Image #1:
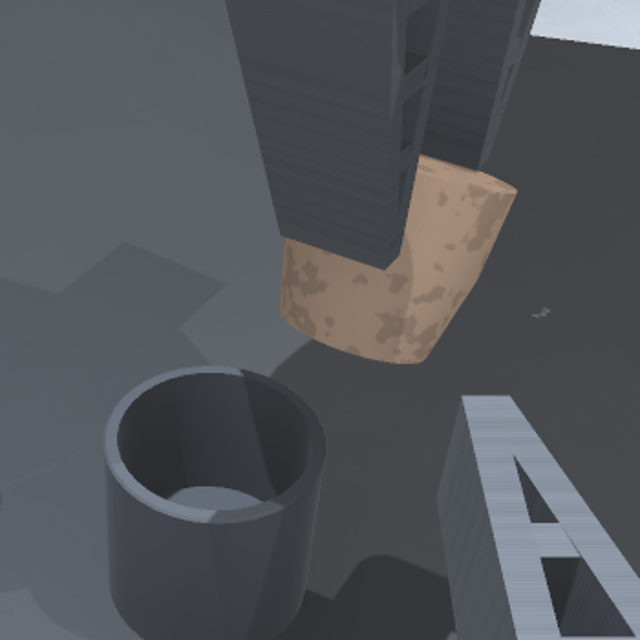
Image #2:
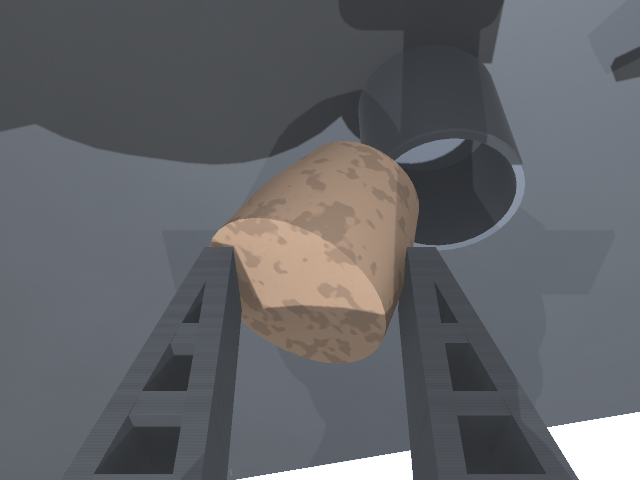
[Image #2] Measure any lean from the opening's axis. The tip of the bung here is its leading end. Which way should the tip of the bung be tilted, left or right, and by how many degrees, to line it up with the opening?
Left, 24 degrees
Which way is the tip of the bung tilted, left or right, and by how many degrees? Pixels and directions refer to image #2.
Right, 24 degrees
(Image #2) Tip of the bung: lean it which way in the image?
Left
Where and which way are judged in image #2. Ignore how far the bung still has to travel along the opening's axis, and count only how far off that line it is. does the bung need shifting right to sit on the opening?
yes
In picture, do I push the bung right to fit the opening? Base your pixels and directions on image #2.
Yes
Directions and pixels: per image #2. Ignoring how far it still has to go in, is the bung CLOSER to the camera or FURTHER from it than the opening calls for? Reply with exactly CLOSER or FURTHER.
CLOSER
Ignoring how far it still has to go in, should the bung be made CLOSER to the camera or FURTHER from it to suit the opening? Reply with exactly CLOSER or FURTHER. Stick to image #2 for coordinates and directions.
FURTHER
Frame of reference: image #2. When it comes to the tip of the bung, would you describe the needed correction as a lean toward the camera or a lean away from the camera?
Toward
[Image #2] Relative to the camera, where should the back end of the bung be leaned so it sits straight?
Away from the camera
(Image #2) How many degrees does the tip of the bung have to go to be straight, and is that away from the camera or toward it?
6°, toward the camera
